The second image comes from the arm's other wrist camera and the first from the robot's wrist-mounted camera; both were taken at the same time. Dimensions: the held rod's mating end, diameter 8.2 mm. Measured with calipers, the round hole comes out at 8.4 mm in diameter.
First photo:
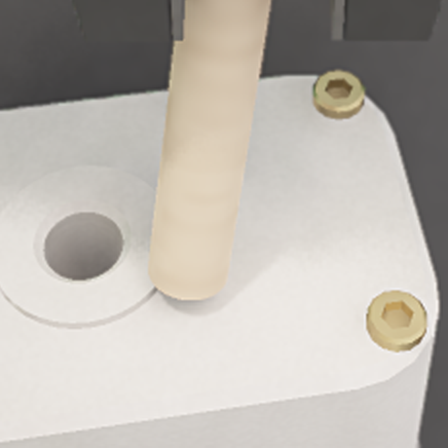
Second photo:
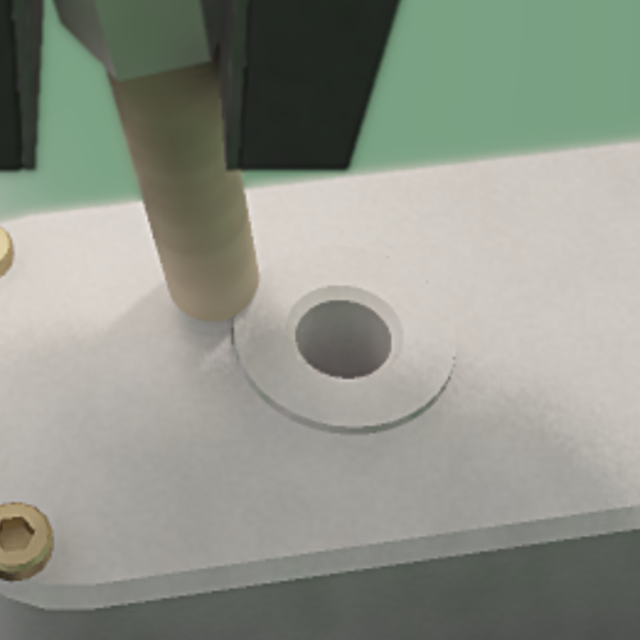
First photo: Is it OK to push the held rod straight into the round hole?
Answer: No. Swing the held rod's tail end 9.8 degrees left and 13.4 degrees towards the camera, pivoting on its tip. Move the held rod 10 mm left and 7 mm away from the camera. Then slide it straight in.
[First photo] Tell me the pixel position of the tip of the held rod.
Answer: (187, 274)
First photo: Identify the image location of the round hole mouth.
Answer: (82, 240)
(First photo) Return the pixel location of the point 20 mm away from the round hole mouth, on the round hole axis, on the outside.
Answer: (63, 120)
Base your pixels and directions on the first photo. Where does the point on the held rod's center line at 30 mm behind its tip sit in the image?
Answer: (221, 27)
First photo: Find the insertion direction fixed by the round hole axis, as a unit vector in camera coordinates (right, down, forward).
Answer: [0.00, 0.73, 0.68]
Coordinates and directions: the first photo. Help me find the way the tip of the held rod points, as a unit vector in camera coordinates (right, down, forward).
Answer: [-0.13, 0.87, 0.47]
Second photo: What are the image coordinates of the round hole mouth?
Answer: (344, 332)
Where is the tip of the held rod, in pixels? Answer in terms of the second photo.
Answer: (213, 279)
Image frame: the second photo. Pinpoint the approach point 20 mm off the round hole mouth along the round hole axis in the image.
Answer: (365, 178)
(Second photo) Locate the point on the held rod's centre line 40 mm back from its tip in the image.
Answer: (159, 47)
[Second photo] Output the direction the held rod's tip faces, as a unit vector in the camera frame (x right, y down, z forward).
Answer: [0.13, 0.53, 0.84]
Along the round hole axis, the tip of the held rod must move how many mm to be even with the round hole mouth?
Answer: 1 mm
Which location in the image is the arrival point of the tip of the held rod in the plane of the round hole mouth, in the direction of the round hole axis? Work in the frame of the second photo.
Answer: (213, 288)
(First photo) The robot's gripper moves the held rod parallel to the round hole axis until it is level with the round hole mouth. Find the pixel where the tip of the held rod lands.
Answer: (188, 280)
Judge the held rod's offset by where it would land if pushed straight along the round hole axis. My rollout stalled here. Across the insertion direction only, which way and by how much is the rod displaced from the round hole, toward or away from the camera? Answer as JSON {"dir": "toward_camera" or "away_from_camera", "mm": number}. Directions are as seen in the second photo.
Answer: {"dir": "away_from_camera", "mm": 3}
